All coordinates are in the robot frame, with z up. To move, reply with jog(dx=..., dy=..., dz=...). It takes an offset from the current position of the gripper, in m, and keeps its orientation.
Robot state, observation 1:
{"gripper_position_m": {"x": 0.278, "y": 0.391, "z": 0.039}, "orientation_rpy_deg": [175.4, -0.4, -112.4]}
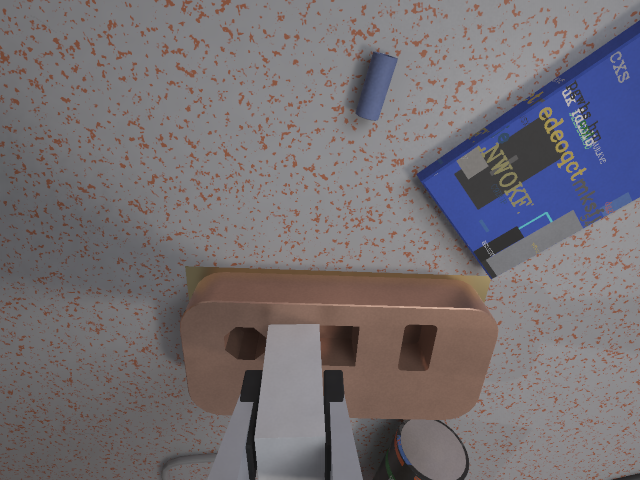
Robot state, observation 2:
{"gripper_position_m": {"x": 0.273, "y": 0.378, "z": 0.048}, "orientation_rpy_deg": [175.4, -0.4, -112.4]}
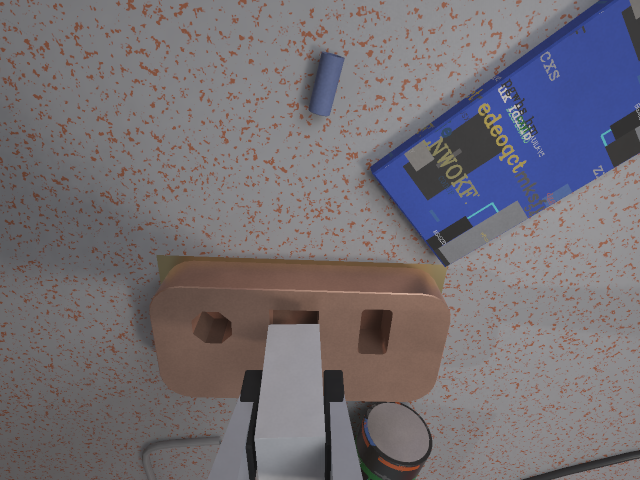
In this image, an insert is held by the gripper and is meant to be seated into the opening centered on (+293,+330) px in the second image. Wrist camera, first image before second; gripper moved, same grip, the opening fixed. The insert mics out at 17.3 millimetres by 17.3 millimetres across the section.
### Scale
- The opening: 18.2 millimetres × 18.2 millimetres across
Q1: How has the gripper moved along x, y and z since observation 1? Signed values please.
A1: {"x": -0.005, "y": -0.013, "z": 0.009}

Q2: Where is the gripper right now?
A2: {"x": 0.273, "y": 0.378, "z": 0.048}

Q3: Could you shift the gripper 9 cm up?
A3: jog(dx=0.000, dy=0.000, dz=0.090)
